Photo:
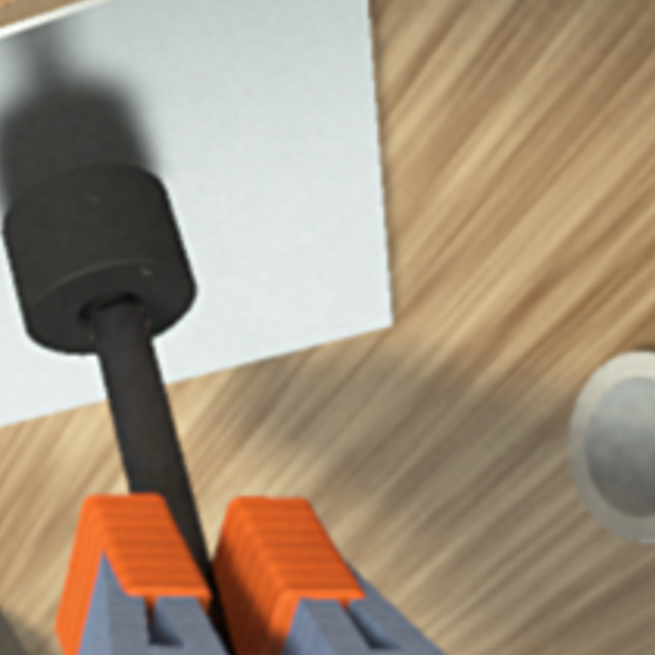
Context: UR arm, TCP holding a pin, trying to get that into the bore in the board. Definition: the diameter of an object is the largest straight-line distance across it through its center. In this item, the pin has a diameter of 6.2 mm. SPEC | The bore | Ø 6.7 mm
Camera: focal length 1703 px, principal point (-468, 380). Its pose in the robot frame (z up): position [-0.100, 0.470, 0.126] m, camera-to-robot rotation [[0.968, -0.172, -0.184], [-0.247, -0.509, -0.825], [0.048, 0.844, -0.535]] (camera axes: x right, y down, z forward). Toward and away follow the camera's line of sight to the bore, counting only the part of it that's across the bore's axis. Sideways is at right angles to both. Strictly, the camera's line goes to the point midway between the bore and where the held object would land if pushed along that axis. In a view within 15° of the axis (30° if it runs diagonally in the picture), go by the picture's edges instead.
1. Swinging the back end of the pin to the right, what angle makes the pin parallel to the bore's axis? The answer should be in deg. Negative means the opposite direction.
1
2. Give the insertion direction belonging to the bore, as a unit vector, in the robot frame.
[0.00, 0.00, -1.00]
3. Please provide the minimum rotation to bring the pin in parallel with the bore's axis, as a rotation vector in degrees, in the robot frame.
[6, 2, 0]
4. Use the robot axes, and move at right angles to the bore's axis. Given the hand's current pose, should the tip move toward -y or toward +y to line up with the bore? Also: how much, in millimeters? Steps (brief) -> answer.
Move to the right ≈ -0.6 mm, along [0.99, 0.17, 0.00]
Move further from the camera ≈ 3.4 mm, along [0.17, -0.99, 0.00]
y: -0.6 × 0.17 + 3.4 × -0.99 = -3.5 mm
Final answer: -y, 3.5 mm
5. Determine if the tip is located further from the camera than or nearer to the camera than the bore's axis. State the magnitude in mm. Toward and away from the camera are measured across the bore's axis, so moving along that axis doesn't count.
Nearer, 3.4 mm
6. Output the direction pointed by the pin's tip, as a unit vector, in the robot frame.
[0.04, -0.11, -0.99]
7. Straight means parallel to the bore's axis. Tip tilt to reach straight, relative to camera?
7° toward the camera.
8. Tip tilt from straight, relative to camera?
7° away from the camera.
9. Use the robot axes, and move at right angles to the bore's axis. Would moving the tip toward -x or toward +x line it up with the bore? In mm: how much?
0.0 mm
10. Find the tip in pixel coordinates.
(114, 306)
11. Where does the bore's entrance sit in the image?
(110, 311)
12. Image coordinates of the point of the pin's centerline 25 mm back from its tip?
(160, 489)
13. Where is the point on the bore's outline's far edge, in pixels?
(114, 326)
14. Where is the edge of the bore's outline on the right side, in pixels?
(140, 303)
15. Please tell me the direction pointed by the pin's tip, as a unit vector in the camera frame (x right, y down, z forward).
[0.02, -0.79, 0.61]
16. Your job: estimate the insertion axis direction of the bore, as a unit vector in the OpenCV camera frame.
[-0.05, -0.84, 0.53]
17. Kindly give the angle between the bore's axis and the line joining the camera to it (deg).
58°
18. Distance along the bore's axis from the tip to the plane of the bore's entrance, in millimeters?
1.5 mm
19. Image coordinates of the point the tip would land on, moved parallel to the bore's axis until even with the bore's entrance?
(111, 295)
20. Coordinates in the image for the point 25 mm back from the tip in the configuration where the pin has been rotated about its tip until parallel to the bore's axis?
(169, 501)
